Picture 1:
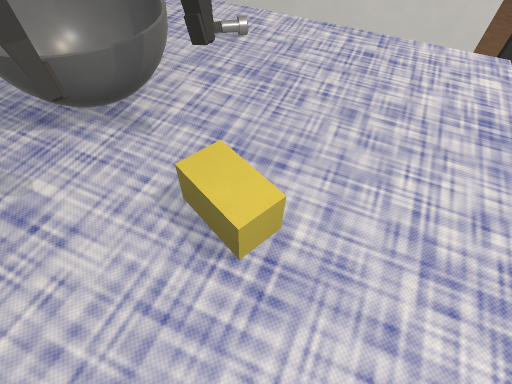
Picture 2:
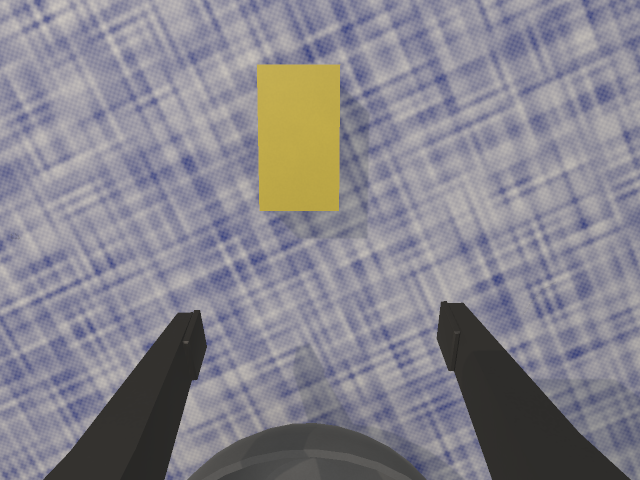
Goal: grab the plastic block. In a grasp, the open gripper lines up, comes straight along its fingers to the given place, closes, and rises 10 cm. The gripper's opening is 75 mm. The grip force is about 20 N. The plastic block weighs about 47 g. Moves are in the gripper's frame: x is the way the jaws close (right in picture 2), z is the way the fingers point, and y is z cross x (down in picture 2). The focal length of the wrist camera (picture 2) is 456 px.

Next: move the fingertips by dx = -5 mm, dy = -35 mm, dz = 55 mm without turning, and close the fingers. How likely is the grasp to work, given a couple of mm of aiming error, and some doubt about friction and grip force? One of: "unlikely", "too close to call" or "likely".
too close to call
